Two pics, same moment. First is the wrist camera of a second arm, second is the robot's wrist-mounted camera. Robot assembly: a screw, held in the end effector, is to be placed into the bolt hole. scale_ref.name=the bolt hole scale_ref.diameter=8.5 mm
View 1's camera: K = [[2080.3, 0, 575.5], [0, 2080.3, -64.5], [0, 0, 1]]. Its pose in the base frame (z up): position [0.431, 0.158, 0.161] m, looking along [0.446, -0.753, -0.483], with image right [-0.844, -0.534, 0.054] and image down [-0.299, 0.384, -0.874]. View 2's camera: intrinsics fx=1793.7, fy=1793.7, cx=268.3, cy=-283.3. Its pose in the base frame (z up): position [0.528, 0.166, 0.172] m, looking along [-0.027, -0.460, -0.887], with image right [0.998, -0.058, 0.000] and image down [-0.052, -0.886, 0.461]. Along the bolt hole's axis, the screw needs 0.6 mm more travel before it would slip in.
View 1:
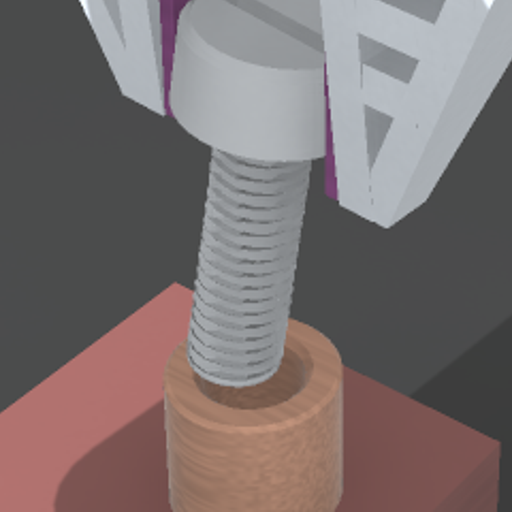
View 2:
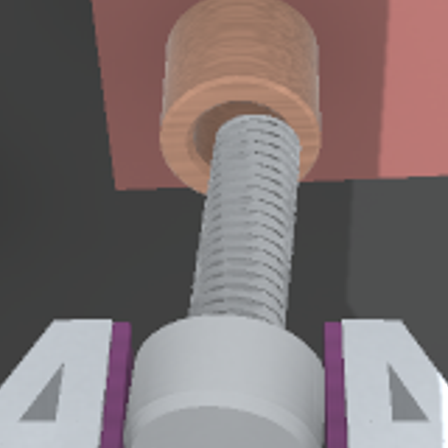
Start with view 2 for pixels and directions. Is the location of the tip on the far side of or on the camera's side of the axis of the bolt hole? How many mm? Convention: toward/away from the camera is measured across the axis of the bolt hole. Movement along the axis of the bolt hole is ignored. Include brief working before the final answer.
View 2: tip at (257, 142), bolt hole at (240, 143)
View 1: tip at (233, 358), bolt hole at (253, 368)
Let g be the gap along the axis, d the offset away from view 2's camera, and s the offset to the right in view 2
s ≈ 1.6 mm
In view 2 it looks -0.1 mm out along the axis: 0.65 g + 0.76 d - 0.01 s = -0.1
In view 1 it looks -1.6 mm across the axis (right is positive): 0.71 d - 0.7 s = -1.6
Solving: g = 0.7 mm, d = -0.7 mm
=> Camera's side, 0.7 mm
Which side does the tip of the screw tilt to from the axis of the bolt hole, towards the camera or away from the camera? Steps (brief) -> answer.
Tip at (257, 142)
30 mm back along its center line: (223, 437)
If it were straight, that would be at (255, 410)
The difference has a component of 30.4 px away from the camera
At about 9.31 px/mm, that's 30.4 / 9.31 = 3.3 mm
Its tail end leans asin(3.3 / 30) = 6° that way, so its tip points towards the camera
=> Towards
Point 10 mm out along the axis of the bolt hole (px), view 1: (250, 271)
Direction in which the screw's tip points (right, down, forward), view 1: [-0.18, 0.88, 0.44]
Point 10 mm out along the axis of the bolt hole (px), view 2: (238, 221)
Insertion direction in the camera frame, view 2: [0.00, -0.46, 0.89]
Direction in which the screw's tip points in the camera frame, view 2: [0.08, -0.55, 0.83]
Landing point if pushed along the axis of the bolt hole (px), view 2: (257, 138)
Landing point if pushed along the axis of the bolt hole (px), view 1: (234, 364)
